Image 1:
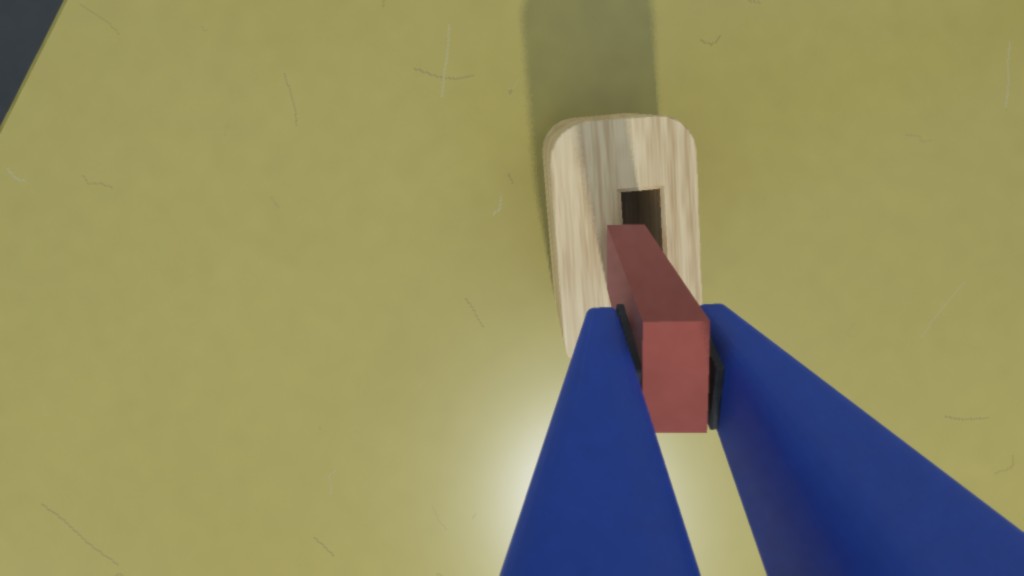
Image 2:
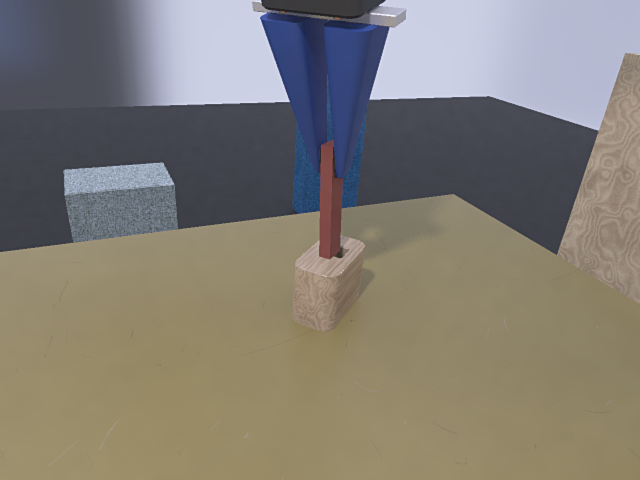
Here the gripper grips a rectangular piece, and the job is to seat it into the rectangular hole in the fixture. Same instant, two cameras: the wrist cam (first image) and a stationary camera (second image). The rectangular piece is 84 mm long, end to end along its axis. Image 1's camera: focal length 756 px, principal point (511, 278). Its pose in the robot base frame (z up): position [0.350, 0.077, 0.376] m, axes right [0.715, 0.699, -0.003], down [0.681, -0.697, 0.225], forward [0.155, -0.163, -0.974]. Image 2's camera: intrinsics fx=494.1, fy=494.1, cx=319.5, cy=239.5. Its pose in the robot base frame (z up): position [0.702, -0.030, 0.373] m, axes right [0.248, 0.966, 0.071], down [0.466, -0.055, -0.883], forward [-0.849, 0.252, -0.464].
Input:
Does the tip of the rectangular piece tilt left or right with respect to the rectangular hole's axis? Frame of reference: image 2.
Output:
right

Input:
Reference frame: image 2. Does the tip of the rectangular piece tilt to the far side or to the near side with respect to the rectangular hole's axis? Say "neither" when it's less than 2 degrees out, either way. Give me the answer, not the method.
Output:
neither

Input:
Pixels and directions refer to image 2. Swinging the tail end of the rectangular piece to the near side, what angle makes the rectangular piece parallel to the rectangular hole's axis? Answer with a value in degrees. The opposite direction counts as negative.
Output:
+1

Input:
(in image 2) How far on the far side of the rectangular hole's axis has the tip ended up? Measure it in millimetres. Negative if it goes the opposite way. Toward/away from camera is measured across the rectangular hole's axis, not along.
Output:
-5

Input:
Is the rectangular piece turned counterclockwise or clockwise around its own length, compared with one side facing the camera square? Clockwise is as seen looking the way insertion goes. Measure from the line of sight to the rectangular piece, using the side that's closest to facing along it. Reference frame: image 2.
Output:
clockwise

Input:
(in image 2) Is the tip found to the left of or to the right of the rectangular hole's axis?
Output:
left

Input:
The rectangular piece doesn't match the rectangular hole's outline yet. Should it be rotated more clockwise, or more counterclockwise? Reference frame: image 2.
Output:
It should be rotated more counterclockwise.
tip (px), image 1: (625, 257)
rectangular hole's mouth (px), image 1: (642, 225)
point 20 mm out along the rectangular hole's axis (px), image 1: (657, 239)
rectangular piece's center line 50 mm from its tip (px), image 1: (648, 312)
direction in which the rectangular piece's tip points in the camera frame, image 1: [0.06, -0.23, 0.97]
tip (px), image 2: (329, 253)
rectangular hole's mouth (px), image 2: (339, 251)
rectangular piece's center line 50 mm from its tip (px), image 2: (331, 190)
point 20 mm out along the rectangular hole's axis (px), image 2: (341, 227)
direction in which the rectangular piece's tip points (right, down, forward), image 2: [-0.02, 0.90, 0.44]
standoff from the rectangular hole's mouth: 0 mm
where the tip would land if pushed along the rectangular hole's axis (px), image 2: (329, 254)
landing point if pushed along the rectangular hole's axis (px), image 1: (625, 257)

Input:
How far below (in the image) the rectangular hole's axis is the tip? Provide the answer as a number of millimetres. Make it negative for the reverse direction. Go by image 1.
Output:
+8

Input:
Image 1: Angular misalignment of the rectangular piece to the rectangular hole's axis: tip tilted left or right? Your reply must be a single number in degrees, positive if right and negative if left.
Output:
+4

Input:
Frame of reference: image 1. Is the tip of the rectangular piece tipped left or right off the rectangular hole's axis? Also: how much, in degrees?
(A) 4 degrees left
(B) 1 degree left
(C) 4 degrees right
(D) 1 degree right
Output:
C
